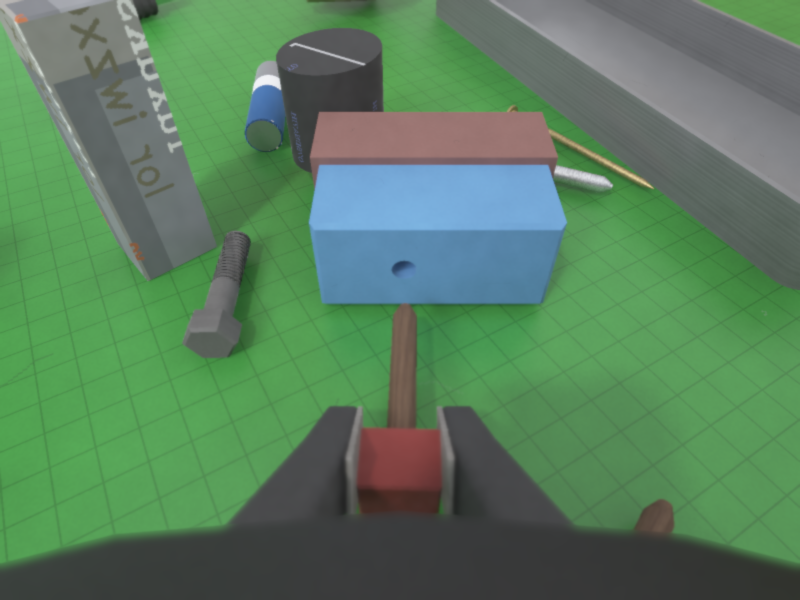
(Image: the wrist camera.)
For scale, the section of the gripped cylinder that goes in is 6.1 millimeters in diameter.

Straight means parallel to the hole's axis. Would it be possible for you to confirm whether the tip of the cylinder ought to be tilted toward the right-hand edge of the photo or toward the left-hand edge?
It ought to be tilted toward the left-hand edge.
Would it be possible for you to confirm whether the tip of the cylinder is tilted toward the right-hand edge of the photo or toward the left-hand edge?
It is tilted toward the right-hand edge.
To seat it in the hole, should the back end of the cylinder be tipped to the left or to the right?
right
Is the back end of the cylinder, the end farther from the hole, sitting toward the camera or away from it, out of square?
Toward the camera
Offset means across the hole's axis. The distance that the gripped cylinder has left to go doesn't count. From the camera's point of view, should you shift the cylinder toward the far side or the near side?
The near side
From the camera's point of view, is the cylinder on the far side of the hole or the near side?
The far side
